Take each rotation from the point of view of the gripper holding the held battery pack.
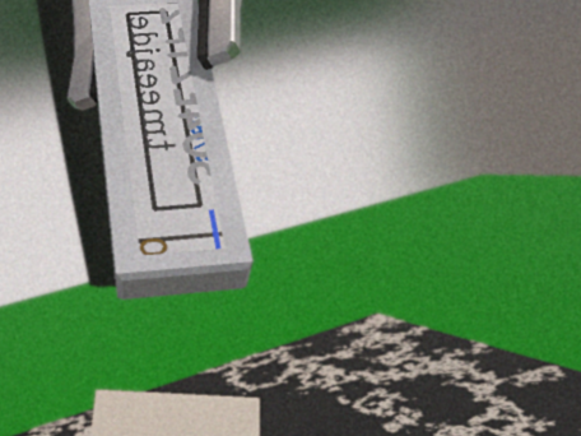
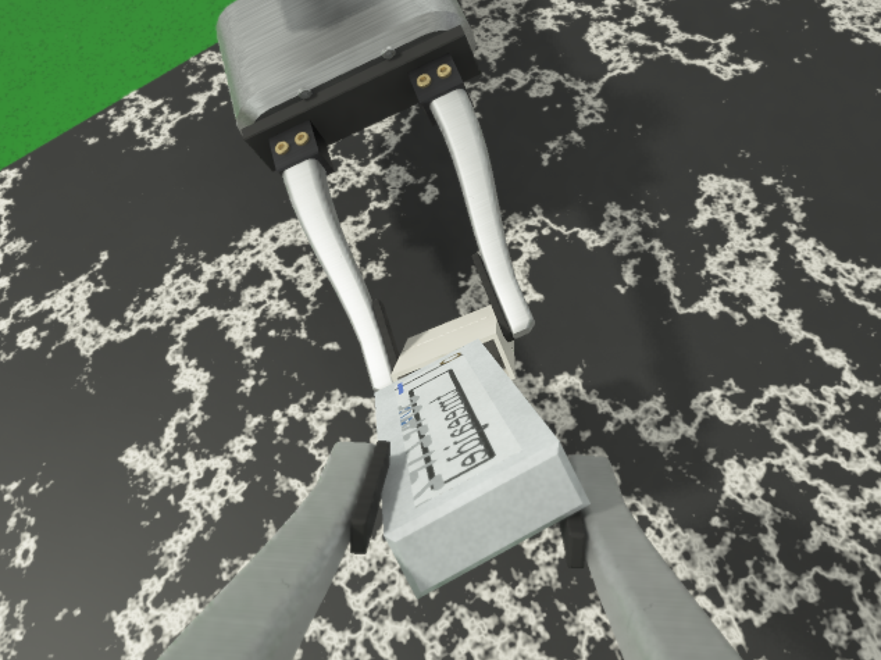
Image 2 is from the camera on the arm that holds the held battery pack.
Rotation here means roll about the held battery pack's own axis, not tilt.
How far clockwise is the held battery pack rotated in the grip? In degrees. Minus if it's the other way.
-29
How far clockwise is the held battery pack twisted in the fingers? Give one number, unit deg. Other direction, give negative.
-29
